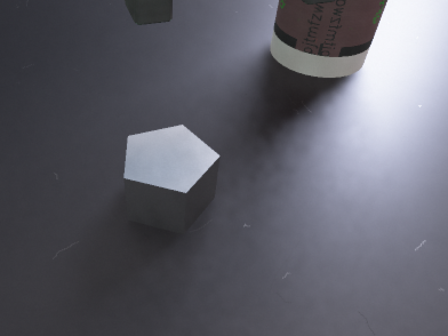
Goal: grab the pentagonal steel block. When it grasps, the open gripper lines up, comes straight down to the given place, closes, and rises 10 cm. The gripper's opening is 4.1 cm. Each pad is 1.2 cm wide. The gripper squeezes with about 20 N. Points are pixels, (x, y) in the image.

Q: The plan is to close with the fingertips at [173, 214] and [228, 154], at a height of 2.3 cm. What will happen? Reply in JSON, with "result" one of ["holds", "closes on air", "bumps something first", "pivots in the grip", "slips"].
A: {"result": "holds"}
